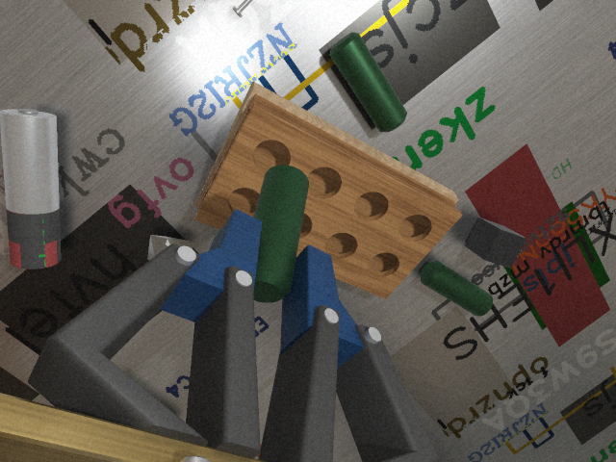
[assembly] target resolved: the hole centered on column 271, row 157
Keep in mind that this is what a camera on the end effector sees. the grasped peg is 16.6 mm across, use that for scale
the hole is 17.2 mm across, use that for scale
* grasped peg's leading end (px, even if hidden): (287, 178)
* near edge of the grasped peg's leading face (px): (287, 165)
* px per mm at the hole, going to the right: 2.2
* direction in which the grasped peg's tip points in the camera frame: [0.13, -0.78, 0.62]
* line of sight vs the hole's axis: 26°
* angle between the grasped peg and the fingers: 13°
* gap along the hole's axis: 39.0 mm
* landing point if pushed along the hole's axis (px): (286, 135)

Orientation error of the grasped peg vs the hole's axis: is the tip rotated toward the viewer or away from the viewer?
toward

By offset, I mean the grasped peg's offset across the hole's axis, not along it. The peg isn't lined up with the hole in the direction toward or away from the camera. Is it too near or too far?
Too near
